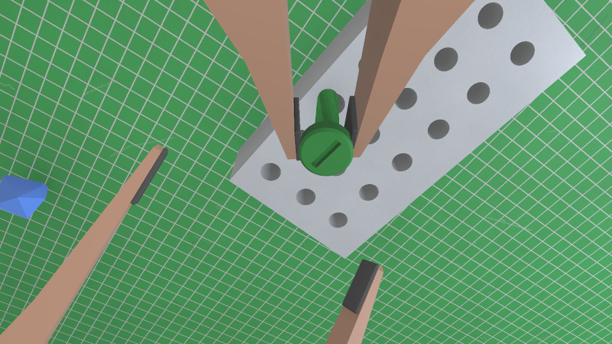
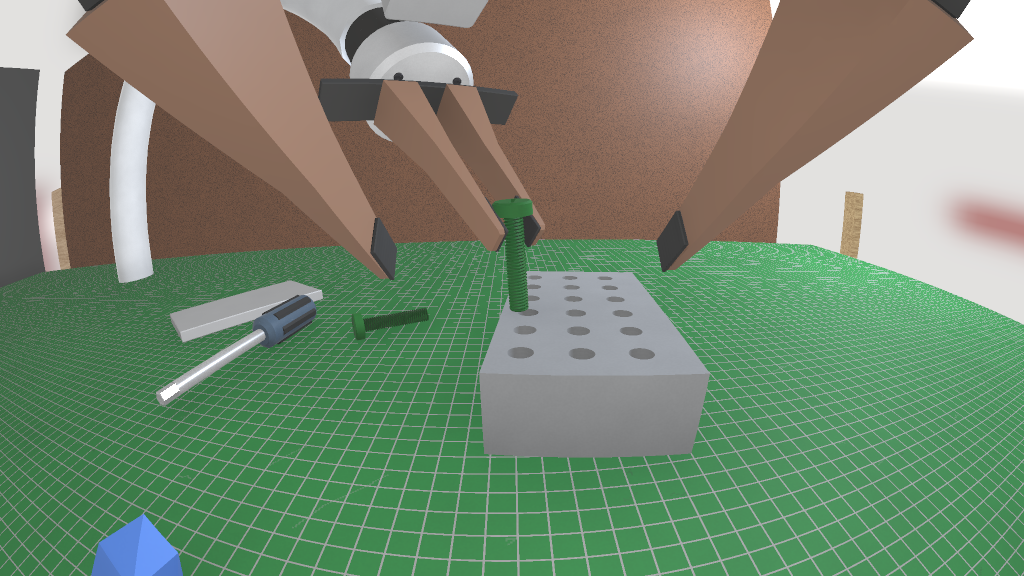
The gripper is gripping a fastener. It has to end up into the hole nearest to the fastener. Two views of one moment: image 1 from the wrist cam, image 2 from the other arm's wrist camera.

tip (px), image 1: (327, 98)
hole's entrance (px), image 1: (333, 104)
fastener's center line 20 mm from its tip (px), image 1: (327, 119)
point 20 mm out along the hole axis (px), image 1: (338, 124)
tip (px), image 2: (519, 308)
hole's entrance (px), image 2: (527, 312)
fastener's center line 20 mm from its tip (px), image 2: (516, 261)
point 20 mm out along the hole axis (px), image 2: (527, 264)
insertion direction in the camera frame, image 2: [0.02, 0.96, 0.27]
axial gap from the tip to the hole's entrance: 1.4 mm
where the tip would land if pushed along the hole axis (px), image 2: (519, 311)
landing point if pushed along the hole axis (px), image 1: (327, 97)

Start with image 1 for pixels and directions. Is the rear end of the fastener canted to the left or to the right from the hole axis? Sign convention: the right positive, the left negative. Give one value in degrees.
-5

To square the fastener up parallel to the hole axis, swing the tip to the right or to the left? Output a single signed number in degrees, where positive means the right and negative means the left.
-5

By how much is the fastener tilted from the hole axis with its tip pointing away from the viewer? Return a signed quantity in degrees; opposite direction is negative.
0

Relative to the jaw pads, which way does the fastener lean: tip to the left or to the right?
right

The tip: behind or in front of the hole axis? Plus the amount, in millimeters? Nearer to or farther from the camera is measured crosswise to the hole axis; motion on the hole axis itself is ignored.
3.3 mm in front

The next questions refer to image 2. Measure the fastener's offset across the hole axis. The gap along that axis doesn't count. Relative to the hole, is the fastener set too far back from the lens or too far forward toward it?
Too far back from the lens, 0.8 mm.
